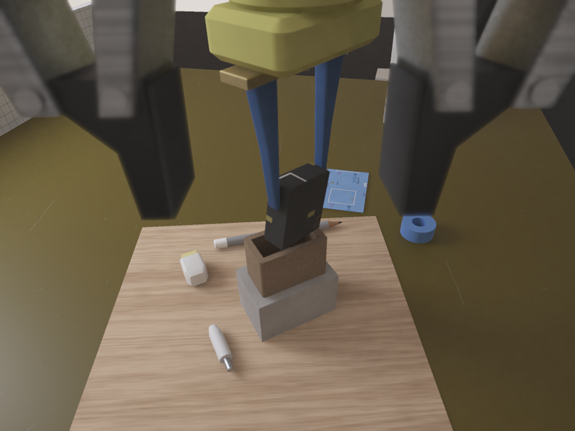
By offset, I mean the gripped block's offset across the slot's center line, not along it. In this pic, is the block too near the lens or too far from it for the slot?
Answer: Too near
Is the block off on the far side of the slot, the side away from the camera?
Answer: No
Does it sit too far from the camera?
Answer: No.
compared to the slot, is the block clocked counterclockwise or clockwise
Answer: counterclockwise
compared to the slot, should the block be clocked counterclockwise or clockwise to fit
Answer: clockwise
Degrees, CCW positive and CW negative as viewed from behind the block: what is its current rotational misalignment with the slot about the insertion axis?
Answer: 20°
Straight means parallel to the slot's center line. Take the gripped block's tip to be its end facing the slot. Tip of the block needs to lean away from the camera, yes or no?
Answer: Yes
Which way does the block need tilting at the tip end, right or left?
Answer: Right
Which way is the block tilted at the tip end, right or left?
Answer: Left
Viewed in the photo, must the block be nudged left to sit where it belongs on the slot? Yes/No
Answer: Yes
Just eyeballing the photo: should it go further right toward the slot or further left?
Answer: It should go further left.
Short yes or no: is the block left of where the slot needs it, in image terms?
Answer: No
